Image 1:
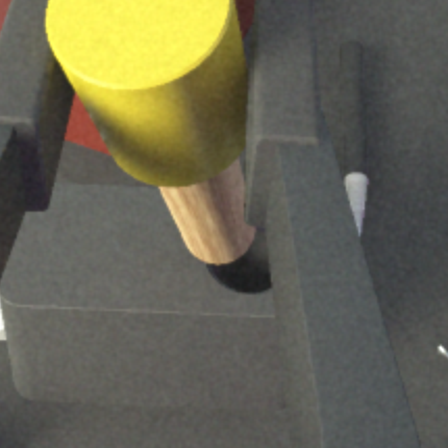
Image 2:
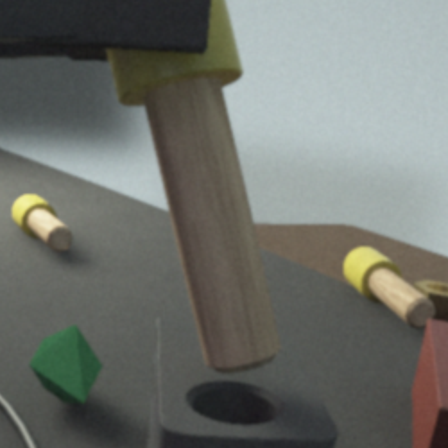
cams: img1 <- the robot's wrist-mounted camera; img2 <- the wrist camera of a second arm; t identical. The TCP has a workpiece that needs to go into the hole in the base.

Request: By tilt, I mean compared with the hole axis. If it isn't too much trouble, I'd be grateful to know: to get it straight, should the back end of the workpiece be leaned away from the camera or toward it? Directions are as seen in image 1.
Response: Away
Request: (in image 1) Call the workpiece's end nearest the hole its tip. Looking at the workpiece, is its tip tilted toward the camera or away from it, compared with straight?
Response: away
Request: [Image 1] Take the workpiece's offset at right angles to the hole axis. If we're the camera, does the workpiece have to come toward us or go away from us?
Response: toward us
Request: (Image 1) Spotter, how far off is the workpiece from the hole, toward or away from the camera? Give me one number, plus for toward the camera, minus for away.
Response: -1.8 mm
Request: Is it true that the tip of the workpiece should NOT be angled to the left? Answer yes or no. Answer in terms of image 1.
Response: no
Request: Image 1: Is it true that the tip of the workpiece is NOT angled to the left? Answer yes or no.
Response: yes
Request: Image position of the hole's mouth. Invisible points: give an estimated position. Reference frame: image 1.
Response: [248, 256]
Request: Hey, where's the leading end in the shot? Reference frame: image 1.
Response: [220, 231]
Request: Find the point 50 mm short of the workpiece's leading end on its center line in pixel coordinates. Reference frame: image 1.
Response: [188, 143]
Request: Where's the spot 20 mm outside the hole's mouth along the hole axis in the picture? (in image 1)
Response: [255, 203]
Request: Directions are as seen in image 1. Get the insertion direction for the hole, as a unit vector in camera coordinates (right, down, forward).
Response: [-0.04, 0.77, 0.64]
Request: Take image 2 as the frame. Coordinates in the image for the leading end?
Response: [245, 363]
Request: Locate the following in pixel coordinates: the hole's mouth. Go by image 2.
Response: [235, 401]
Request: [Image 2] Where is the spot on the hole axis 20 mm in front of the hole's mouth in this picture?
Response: [246, 313]
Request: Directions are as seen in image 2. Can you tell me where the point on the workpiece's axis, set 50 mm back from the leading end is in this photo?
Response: [193, 141]
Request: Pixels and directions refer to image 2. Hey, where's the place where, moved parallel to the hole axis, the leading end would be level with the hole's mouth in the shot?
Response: [242, 387]
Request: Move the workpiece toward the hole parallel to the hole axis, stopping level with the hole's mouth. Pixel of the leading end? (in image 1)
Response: [218, 246]
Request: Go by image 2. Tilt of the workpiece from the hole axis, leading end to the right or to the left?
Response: Right
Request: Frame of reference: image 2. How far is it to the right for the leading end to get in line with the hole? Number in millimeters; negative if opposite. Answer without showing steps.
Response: -1.1
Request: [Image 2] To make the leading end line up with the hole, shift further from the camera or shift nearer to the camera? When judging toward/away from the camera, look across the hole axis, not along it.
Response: Nearer
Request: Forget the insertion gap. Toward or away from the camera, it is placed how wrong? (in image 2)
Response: Too far away from the camera
